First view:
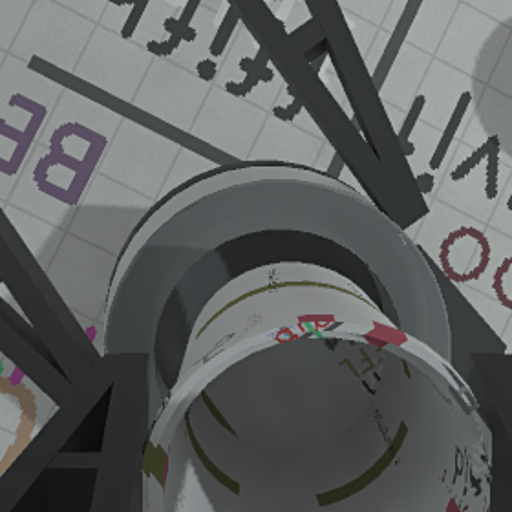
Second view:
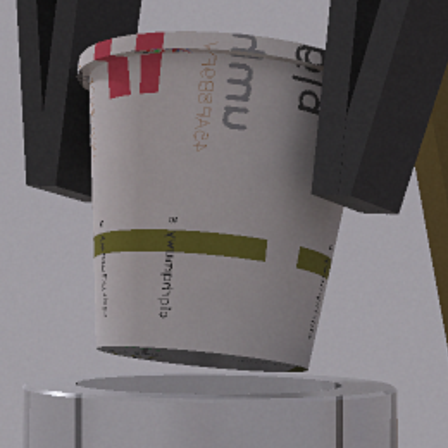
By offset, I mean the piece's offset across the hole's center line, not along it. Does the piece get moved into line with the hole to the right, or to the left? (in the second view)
right
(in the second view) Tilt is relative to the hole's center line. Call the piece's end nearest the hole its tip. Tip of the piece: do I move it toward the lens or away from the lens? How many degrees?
Away from the lens, 7.3°
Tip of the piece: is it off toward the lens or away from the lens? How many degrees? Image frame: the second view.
Toward the lens, 7.3°
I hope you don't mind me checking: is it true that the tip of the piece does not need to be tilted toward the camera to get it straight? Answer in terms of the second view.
Yes
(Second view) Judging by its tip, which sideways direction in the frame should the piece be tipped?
Right
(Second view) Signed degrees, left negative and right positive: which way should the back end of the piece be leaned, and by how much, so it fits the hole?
-5.4°
